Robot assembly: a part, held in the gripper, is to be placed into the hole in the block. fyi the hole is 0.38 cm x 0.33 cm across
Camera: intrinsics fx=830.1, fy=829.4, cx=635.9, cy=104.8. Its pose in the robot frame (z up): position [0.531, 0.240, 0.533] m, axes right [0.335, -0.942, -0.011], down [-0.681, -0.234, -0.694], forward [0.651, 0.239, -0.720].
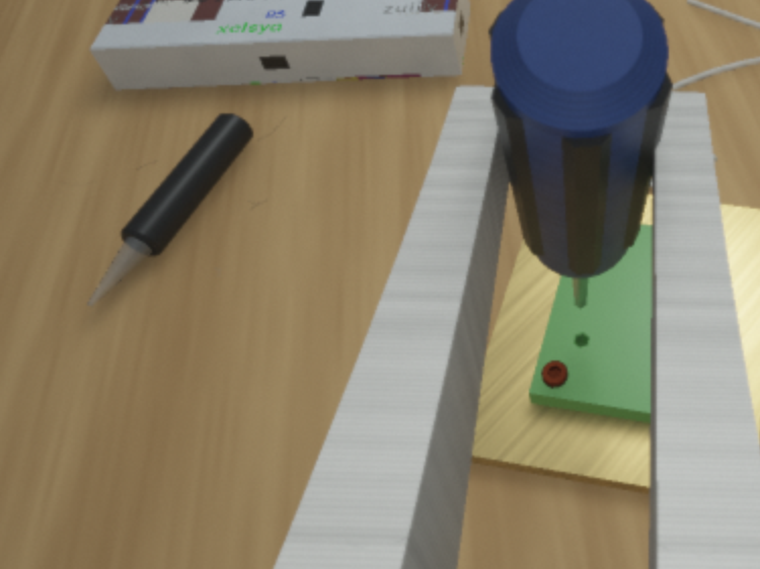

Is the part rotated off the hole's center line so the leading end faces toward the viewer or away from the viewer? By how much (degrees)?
20° away
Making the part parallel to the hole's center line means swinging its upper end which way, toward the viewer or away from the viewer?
away
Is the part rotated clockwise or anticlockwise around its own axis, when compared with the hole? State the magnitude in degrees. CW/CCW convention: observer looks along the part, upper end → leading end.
Can't tell exactly from this view: probably between 21° clockwise and 18° anticlockwise. I'd look again from closer, or from another side.
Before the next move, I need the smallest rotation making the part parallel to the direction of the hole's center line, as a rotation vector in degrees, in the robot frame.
[-10, 17, 0]
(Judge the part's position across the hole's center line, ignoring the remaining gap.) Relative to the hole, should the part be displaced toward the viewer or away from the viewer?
Toward the viewer
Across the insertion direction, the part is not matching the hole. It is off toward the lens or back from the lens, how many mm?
Back from the lens, 2.4 mm.
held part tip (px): (580, 302)
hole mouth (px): (581, 340)
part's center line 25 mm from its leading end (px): (580, 279)
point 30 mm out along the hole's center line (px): (574, 277)
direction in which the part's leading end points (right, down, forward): [-0.06, 0.42, 0.91]
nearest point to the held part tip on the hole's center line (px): (578, 310)
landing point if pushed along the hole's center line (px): (583, 331)
